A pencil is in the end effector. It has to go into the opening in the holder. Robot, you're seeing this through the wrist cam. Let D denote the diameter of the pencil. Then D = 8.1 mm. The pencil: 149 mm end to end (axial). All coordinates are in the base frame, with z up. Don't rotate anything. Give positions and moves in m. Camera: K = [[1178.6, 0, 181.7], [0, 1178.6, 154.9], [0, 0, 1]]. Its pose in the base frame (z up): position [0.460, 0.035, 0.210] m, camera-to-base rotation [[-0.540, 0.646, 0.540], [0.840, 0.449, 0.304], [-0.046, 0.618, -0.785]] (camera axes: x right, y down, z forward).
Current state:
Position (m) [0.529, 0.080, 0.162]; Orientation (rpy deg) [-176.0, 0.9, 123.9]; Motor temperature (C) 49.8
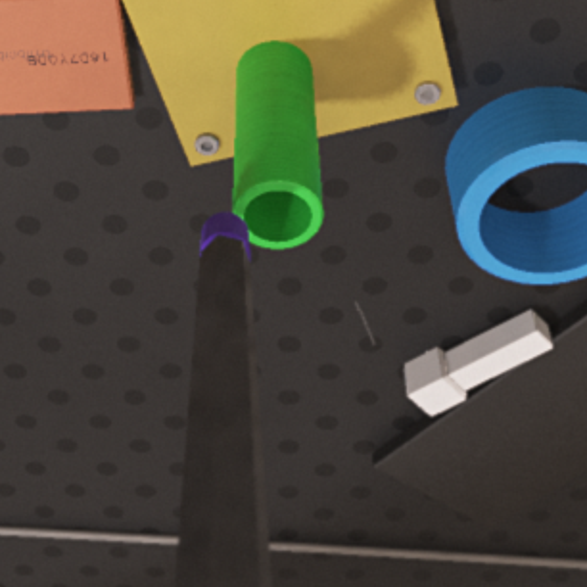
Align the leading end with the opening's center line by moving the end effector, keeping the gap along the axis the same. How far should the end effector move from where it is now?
[-0.003, 0.009, 0.000]
